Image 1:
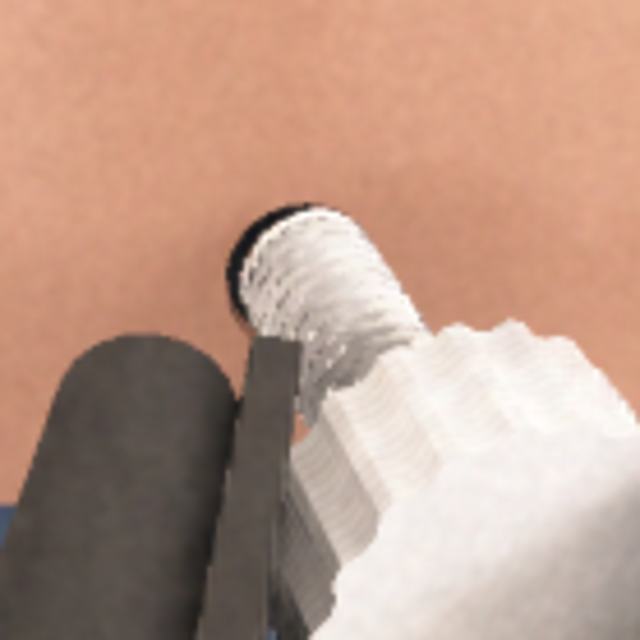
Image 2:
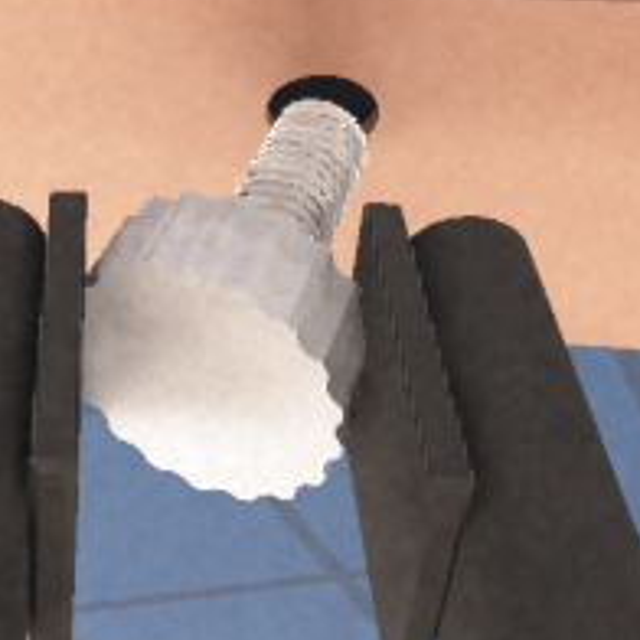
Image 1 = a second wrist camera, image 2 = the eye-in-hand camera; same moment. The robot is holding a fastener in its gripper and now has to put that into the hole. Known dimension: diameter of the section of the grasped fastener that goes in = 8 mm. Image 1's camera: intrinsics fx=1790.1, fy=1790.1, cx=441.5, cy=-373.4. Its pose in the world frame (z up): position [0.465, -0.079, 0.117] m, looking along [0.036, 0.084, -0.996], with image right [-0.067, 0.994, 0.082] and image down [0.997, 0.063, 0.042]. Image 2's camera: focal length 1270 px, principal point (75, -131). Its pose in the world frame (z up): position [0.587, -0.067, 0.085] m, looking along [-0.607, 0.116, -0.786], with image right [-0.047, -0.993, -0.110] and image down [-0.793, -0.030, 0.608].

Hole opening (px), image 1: (303, 280)
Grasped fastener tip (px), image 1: (304, 268)
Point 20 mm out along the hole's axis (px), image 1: (305, 451)
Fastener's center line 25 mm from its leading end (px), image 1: (489, 577)
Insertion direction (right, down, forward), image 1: [-0.08, -0.04, 1.00]
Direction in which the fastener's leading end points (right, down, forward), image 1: [-0.40, -0.24, 0.88]
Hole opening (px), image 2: (322, 113)
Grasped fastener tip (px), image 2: (322, 138)
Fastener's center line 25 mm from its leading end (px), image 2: (210, 358)
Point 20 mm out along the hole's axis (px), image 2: (334, 333)
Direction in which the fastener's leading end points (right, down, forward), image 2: [0.45, -0.41, 0.80]
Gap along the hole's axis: 1.5 mm
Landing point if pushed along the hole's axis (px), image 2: (321, 124)
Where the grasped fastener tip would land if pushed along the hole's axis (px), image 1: (304, 258)
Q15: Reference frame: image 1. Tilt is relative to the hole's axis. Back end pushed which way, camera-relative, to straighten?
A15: Toward the camera.
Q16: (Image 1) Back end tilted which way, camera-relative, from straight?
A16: Away from the camera.
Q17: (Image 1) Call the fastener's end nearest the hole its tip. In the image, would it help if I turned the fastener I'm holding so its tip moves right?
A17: Yes
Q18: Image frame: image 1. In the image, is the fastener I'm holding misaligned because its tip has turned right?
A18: No
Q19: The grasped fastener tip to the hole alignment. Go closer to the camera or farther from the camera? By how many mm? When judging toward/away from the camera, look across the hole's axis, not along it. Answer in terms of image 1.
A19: Farther, 1.3 mm
